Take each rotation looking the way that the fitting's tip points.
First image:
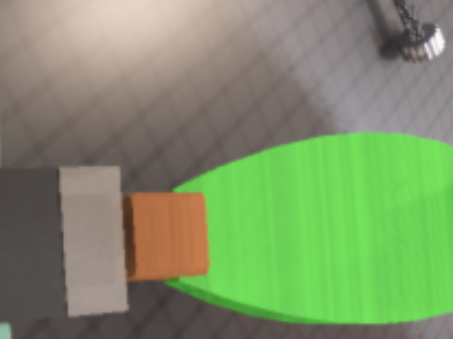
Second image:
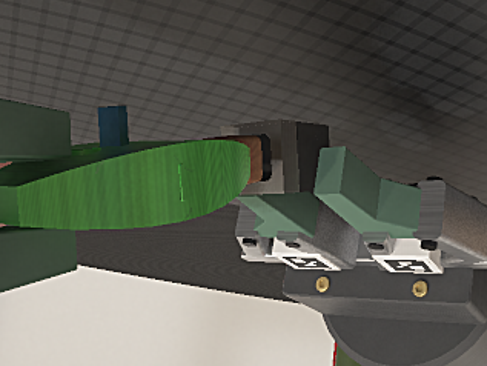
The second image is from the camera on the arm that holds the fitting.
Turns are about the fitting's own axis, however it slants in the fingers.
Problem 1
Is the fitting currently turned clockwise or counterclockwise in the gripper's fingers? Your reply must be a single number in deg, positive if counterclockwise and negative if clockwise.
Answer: -4
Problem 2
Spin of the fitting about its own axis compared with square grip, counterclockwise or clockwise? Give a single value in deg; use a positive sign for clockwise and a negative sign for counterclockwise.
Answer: 4
